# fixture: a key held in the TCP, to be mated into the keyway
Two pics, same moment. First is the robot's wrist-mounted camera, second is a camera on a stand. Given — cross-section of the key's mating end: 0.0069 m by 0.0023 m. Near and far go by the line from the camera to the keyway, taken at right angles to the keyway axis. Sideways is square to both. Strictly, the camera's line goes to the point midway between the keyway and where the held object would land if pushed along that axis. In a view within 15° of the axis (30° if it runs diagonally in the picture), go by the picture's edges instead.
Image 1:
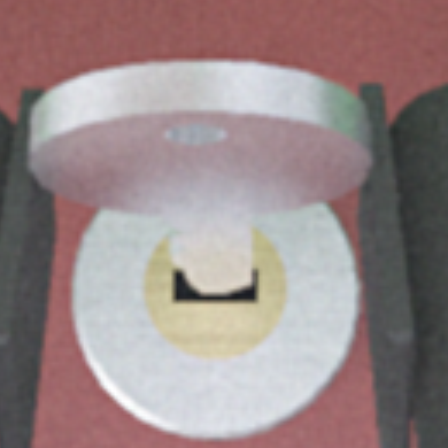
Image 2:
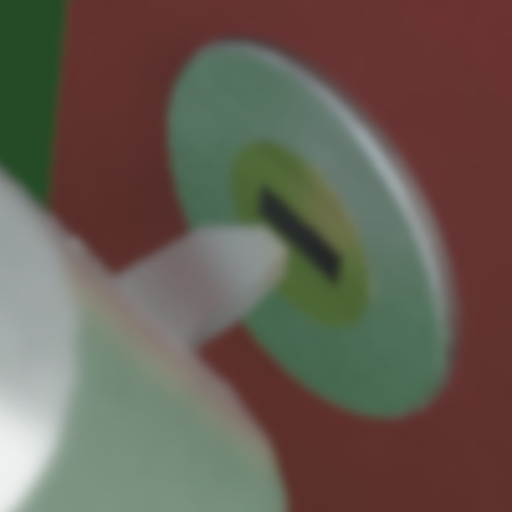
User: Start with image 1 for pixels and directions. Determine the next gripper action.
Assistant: It's lined up and straight, so push it straight in.
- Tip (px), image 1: [213, 279]
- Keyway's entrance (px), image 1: [215, 286]
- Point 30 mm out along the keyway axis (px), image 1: [204, 182]
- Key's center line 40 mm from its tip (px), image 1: [197, 125]
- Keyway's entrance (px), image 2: [300, 234]
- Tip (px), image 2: [274, 251]
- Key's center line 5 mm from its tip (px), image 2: [212, 288]
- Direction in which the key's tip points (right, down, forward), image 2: [0.79, -0.40, 0.46]
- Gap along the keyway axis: 2.2 mm
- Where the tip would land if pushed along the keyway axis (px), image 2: [301, 236]
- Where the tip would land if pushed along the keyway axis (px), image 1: [213, 285]
